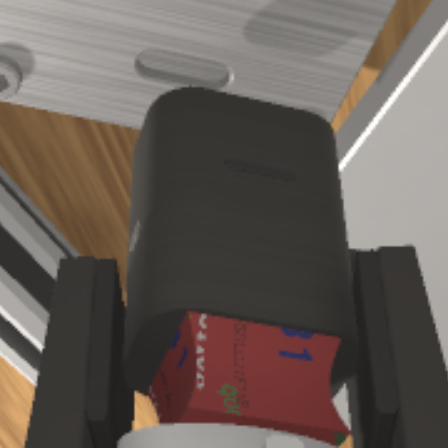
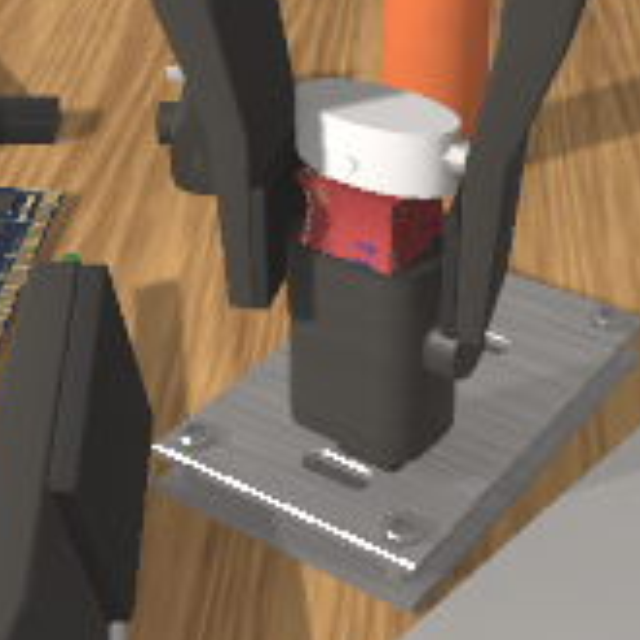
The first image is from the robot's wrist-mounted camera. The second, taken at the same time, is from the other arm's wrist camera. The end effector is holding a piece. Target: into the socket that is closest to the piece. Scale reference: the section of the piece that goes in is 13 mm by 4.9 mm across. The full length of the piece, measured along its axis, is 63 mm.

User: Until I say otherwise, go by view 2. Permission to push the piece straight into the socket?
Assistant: Not yet. Shift the piece 5.7 mm to the left and 3.2 mm further from the camera. Then guide it straight in.
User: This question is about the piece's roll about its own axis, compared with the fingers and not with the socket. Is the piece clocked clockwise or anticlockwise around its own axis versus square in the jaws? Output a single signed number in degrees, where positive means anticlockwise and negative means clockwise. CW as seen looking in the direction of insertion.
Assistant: -20
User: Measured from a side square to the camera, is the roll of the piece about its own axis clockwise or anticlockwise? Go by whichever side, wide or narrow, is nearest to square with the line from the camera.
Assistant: clockwise
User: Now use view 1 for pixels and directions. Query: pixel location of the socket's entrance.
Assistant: [184, 71]
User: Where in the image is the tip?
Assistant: [231, 107]
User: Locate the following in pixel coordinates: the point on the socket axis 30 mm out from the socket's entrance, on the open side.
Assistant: [182, 237]
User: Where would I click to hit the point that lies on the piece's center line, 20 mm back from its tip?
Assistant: [235, 218]
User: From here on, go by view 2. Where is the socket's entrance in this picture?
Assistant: [336, 469]
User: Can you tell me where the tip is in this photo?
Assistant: [371, 454]
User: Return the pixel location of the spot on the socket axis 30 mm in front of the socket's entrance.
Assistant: [336, 320]
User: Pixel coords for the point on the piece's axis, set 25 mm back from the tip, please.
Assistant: [373, 328]
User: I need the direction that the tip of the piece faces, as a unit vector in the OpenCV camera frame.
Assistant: [0.00, 0.85, 0.53]
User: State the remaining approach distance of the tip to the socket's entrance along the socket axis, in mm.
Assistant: 5.8 mm
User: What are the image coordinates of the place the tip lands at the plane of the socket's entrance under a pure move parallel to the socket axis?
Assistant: [370, 481]
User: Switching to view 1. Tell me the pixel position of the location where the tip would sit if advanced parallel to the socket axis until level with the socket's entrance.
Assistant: [230, 78]
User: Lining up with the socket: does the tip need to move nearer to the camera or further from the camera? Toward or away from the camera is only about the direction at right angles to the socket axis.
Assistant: nearer
